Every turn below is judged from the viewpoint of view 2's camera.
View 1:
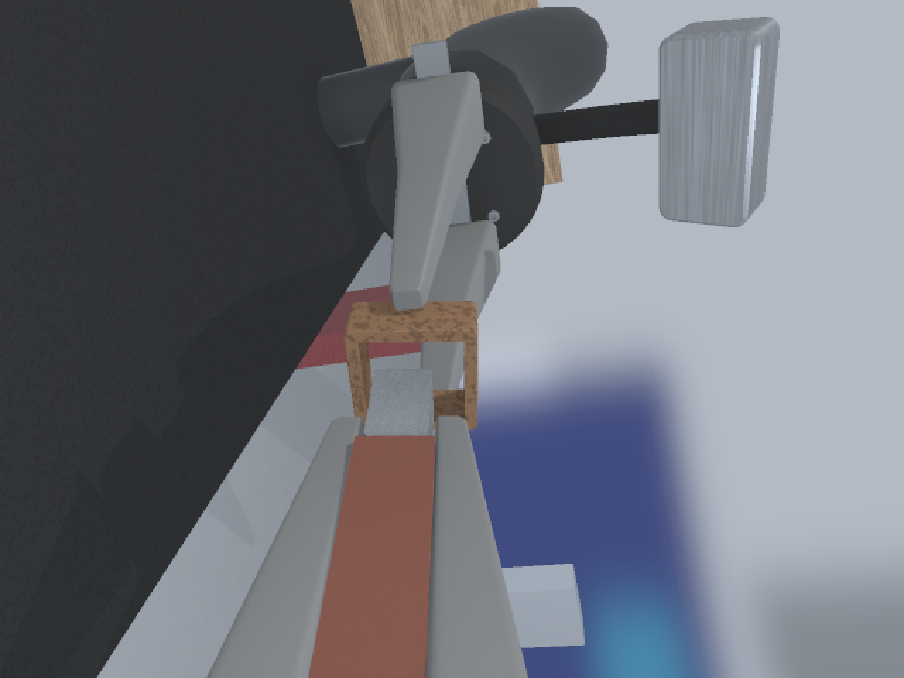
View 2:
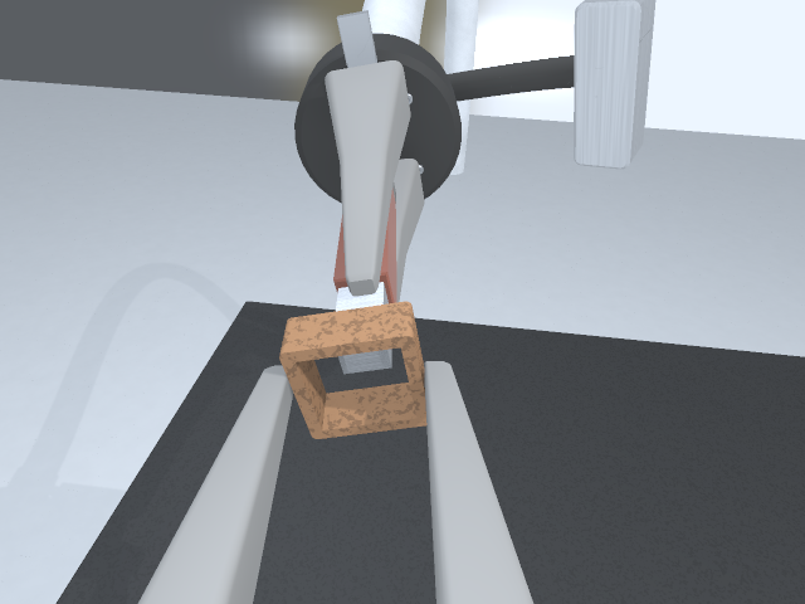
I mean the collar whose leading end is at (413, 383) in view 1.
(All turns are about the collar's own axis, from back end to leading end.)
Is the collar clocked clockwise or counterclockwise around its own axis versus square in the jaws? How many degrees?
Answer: 8° counterclockwise
